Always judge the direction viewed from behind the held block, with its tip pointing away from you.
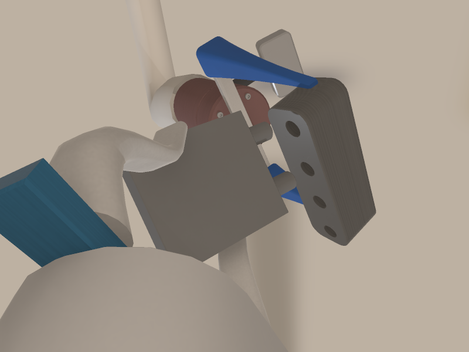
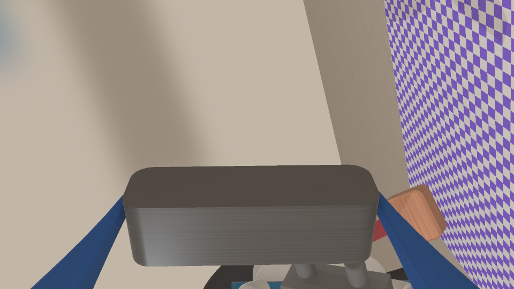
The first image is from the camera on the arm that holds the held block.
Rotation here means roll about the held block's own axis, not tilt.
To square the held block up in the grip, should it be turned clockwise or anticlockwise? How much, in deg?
Clockwise, 29°
